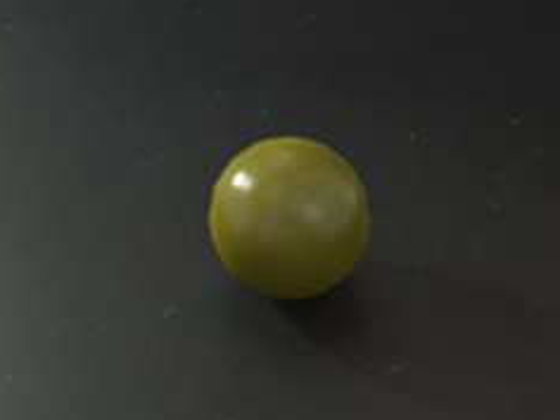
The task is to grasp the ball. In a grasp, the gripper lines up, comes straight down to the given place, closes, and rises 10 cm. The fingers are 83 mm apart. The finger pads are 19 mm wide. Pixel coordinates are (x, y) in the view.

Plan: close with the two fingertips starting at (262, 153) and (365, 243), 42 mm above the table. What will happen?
It's held firmly, and lifts cleanly.
